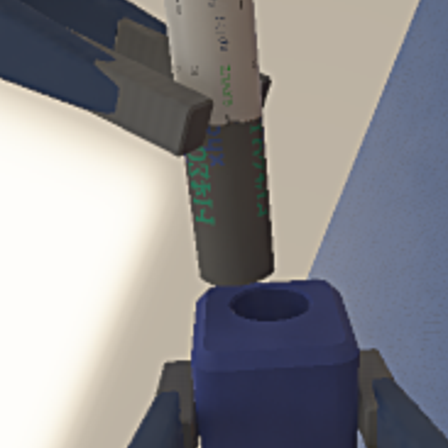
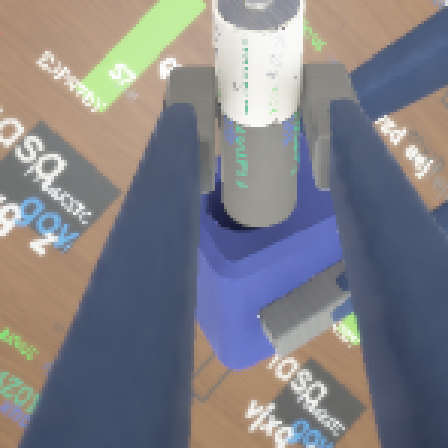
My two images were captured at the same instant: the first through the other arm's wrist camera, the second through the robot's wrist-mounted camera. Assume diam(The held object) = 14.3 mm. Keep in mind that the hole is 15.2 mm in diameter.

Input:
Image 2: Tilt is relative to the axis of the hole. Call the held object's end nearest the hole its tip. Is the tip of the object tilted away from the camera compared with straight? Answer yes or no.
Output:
yes
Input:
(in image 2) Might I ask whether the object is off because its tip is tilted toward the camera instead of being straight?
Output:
No
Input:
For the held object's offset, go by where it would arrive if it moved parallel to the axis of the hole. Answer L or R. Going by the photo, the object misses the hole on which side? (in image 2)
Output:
R
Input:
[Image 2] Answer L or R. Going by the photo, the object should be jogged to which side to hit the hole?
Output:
L
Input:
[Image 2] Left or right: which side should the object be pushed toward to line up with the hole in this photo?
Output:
left
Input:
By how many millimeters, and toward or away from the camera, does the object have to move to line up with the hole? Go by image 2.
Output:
5.2 mm away from the camera.
